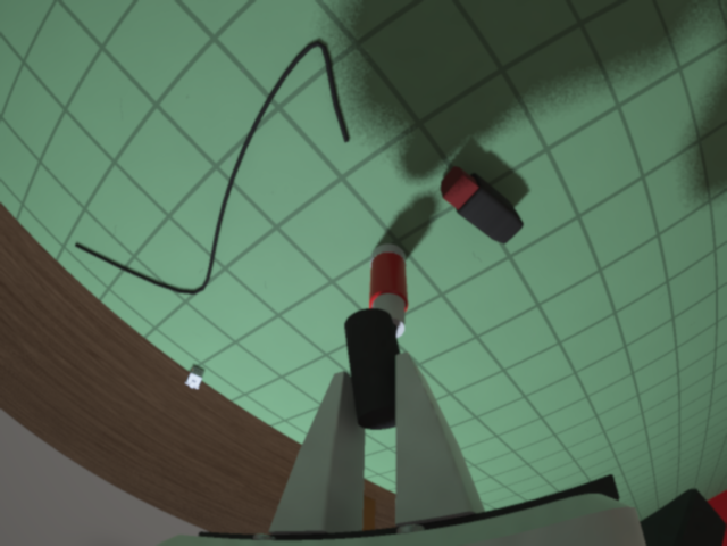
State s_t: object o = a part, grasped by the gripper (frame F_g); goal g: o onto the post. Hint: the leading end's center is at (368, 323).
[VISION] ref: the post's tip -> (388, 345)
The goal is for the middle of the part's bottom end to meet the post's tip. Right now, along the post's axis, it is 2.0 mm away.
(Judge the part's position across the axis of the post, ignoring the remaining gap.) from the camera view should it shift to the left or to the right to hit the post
to the right
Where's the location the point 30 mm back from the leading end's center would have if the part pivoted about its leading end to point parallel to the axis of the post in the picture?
(364, 393)
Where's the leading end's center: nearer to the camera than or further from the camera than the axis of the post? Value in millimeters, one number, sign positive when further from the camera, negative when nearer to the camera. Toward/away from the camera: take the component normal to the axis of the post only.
-14
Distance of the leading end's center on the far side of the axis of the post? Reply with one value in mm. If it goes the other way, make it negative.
-14
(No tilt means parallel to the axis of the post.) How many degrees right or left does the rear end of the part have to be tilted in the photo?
10° left.
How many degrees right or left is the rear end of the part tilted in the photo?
10° right.
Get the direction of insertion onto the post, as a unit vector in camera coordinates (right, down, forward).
[0.04, -0.59, 0.80]
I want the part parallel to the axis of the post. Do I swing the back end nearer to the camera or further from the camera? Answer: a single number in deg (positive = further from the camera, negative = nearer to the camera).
-8
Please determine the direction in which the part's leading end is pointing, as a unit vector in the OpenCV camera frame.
[-0.14, -0.69, 0.71]
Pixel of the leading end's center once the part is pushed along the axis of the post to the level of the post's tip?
(368, 319)
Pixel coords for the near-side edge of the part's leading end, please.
(368, 307)
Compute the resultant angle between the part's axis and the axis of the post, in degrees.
13°
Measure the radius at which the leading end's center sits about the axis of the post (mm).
16 mm
